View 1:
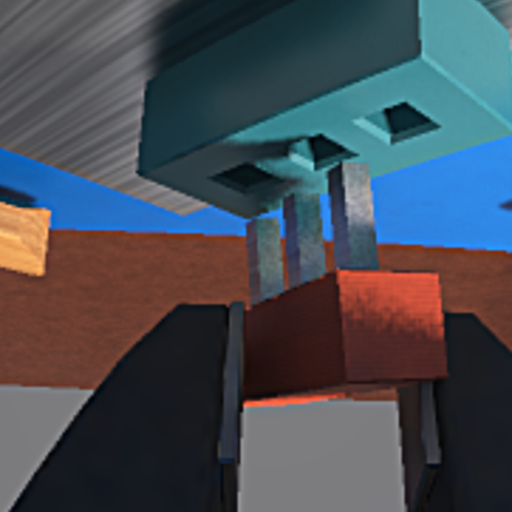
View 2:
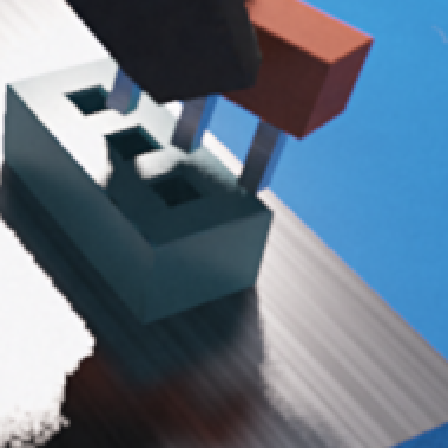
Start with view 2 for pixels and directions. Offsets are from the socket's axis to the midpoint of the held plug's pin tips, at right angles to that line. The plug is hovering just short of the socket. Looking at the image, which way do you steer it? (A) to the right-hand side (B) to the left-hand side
B
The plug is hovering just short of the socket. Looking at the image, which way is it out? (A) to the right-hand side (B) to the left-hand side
A
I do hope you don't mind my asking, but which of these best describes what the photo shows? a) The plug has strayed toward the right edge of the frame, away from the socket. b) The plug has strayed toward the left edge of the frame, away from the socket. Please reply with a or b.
a
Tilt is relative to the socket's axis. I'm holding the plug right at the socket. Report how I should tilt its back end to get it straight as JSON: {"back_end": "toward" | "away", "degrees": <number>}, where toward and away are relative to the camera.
{"back_end": "toward", "degrees": 5}
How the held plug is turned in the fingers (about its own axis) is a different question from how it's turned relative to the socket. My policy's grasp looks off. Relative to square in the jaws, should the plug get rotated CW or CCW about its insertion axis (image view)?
CCW
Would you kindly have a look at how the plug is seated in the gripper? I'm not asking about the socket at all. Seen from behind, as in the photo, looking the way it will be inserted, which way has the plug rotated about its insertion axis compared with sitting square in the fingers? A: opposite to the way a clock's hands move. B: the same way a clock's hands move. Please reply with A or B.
B
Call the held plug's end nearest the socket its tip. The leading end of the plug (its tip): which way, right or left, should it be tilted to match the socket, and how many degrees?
Right, 7°
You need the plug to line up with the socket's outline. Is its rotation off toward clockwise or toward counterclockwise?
It's off toward counterclockwise.
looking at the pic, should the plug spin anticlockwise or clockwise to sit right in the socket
clockwise
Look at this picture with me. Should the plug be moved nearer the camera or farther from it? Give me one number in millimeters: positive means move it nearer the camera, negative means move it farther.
-2.3 mm
